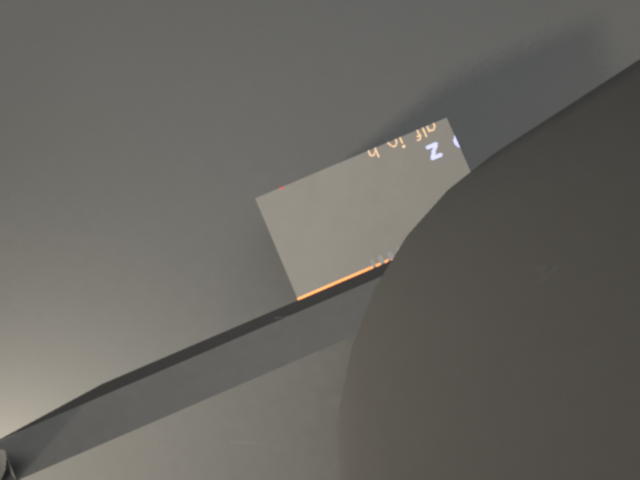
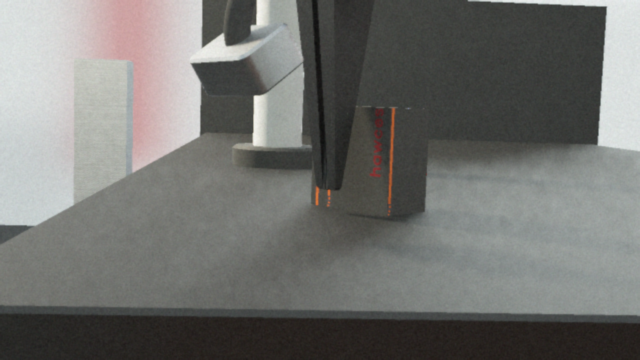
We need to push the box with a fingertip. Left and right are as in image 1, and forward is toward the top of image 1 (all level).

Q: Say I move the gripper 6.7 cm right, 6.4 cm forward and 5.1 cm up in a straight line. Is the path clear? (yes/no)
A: no
